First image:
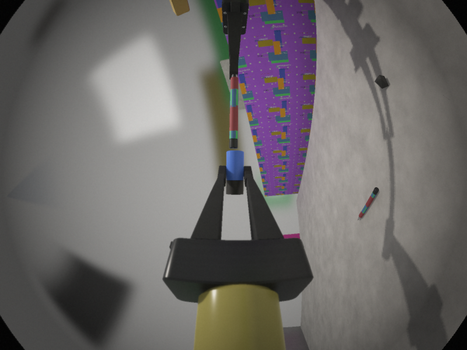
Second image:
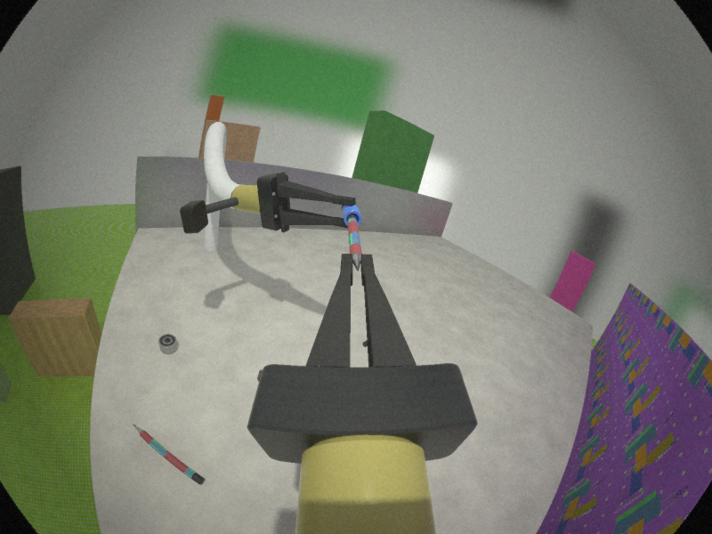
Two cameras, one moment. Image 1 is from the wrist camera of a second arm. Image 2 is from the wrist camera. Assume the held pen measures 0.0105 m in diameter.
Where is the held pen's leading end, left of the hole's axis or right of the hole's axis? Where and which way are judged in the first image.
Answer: Left
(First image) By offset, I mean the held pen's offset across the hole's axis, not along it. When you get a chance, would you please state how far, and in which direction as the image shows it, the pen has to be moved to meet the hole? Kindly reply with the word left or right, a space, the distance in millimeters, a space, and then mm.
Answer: right 2.2 mm
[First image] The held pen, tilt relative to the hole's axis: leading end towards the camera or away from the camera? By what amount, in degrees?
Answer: 3° away
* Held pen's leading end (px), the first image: (233, 148)
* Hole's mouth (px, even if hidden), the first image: (235, 151)
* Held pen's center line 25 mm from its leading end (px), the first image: (233, 128)
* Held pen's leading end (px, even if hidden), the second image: (351, 218)
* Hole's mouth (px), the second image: (352, 219)
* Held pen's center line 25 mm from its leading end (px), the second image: (352, 226)
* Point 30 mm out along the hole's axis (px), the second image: (355, 228)
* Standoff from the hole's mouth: 3.9 mm
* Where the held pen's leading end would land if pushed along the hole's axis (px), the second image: (351, 217)
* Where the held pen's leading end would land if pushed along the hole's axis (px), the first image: (233, 151)
